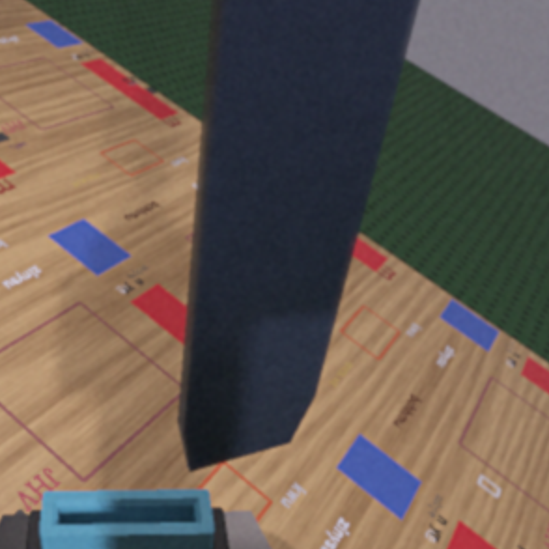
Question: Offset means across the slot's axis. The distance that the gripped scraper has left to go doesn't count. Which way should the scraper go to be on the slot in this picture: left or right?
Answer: left
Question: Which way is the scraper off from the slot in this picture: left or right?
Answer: right
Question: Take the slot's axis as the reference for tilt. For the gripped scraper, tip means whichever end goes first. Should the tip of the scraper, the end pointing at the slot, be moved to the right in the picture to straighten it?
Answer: Yes
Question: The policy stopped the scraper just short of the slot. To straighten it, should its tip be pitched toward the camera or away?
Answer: Its tip should be pitched toward the camera.
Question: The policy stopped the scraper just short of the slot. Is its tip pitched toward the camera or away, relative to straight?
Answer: Its tip is pitched away from the camera.
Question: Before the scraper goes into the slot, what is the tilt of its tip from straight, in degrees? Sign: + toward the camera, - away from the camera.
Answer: -3°
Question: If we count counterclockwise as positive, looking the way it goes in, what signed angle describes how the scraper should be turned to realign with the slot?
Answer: -19°
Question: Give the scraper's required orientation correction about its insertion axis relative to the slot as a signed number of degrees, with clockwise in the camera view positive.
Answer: 19°
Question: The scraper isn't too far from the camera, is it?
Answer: Yes, it is.
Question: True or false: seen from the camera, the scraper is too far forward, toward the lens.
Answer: False
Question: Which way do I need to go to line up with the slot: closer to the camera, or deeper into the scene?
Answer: Closer to the camera.
